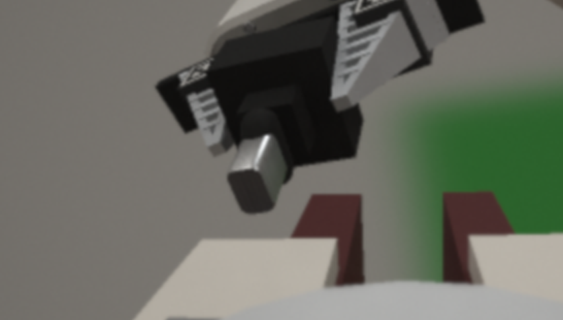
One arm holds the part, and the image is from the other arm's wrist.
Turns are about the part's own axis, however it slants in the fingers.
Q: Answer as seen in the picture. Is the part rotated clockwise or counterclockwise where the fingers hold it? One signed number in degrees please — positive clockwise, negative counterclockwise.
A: 10
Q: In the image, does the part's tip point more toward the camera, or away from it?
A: Toward
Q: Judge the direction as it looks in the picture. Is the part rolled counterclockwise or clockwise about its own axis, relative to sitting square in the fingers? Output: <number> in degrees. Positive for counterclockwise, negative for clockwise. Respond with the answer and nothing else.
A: -10
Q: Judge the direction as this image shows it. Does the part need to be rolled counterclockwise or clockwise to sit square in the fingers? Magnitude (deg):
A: 10 degrees counterclockwise
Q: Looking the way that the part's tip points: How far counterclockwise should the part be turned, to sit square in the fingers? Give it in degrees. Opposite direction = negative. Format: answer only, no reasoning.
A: -10
